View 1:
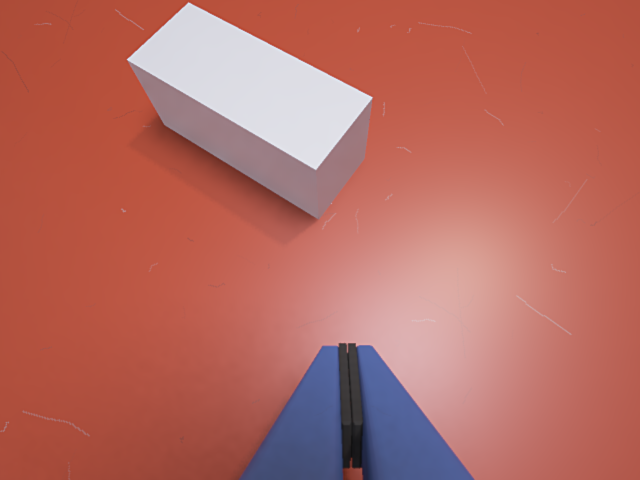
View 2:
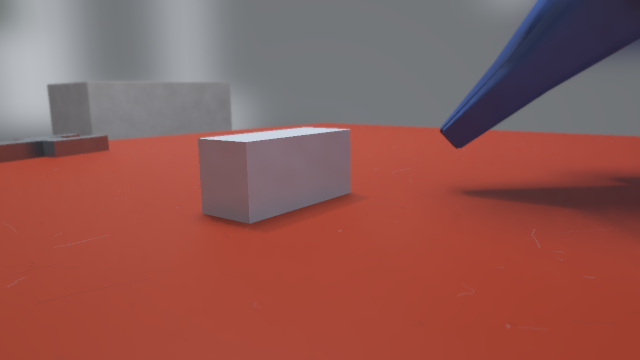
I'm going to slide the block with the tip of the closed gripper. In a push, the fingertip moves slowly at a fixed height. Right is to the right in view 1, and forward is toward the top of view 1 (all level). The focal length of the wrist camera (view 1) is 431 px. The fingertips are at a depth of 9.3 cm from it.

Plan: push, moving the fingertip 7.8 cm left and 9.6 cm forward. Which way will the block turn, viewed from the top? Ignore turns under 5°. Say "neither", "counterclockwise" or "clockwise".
neither
